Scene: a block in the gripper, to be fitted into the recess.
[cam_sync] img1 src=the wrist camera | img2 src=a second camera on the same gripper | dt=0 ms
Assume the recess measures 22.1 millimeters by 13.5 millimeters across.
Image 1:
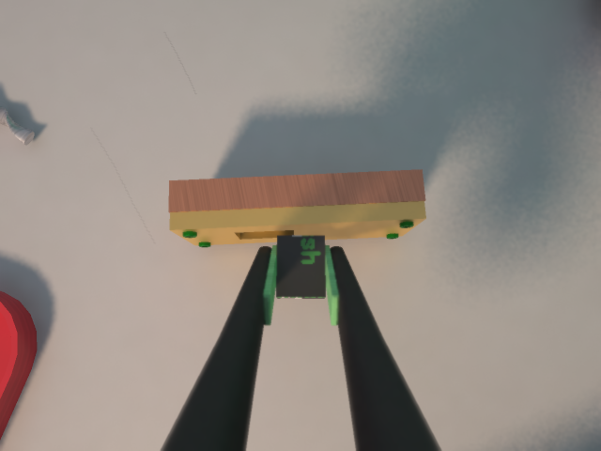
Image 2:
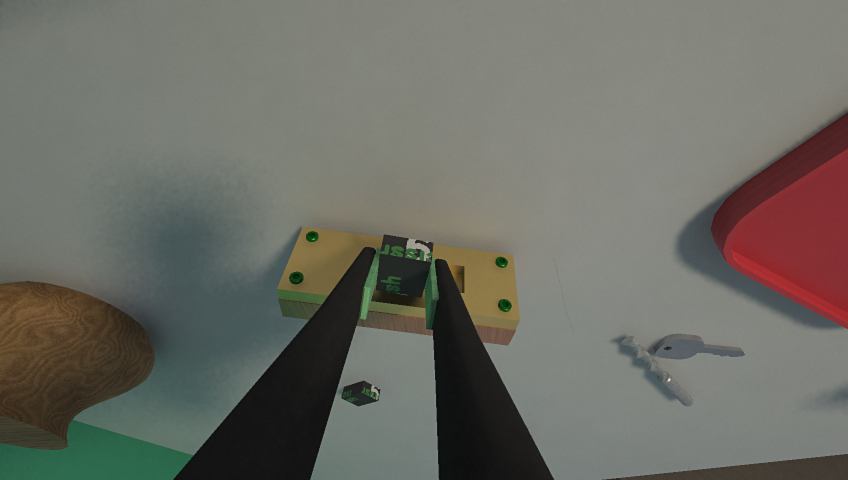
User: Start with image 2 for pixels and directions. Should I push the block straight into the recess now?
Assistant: Not yet. Tilt the block's tail end 3° left and 2° away from the camera, pivoting on its leading end. Move the block 13.2 mm right and 10.0 mm away from the camera. Then slide it straight in.
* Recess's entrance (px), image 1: [265, 234]
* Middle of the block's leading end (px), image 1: [300, 238]
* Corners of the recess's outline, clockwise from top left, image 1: [234, 232], [293, 230], [294, 236], [240, 239]
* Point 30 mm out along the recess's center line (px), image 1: [267, 313]
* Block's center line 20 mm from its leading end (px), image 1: [300, 293]
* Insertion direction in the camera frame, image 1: [-0.05, -0.98, 0.19]
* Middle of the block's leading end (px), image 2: [400, 284]
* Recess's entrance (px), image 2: [436, 275]
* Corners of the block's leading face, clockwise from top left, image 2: [379, 271], [423, 279], [421, 297], [375, 290]
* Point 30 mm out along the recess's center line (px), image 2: [448, 221]
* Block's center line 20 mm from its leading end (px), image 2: [406, 250]
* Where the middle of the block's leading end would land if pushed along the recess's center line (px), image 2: [399, 290]
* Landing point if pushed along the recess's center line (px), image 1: [300, 228]
